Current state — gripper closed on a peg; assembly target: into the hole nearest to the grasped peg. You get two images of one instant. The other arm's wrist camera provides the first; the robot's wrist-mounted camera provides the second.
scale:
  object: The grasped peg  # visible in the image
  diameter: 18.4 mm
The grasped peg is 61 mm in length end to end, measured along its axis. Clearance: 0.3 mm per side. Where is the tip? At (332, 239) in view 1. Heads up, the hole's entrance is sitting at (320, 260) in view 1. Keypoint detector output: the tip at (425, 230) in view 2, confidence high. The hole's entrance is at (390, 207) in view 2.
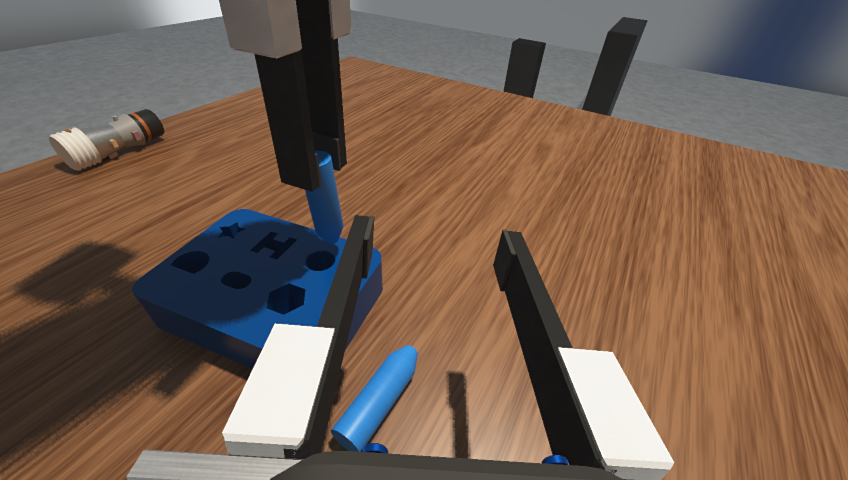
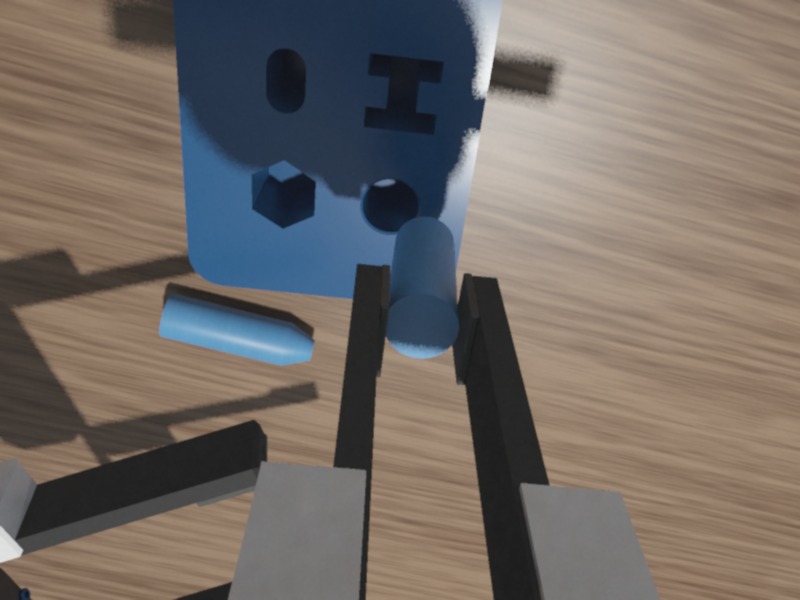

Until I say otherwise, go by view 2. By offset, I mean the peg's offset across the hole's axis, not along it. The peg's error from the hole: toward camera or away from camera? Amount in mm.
Away from camera, 4.0 mm.

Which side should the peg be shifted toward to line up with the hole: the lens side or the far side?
the lens side

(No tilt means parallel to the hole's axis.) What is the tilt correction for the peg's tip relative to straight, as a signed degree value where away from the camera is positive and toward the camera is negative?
-2°

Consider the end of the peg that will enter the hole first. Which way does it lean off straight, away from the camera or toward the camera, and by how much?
Away from the camera, 2°

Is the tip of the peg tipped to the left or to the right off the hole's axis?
Right

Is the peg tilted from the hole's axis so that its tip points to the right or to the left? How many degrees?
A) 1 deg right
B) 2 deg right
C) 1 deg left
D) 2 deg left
B

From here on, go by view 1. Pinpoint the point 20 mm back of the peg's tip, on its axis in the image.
(326, 216)

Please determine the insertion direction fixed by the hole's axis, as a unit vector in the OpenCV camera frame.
[-0.05, 0.75, 0.66]

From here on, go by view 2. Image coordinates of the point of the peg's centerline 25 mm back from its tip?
(423, 263)

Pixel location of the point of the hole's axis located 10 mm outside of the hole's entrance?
(389, 219)

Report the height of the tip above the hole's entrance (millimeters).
9.6

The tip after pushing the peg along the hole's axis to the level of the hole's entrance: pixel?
(424, 218)

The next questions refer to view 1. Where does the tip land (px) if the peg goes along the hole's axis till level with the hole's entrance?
(333, 250)
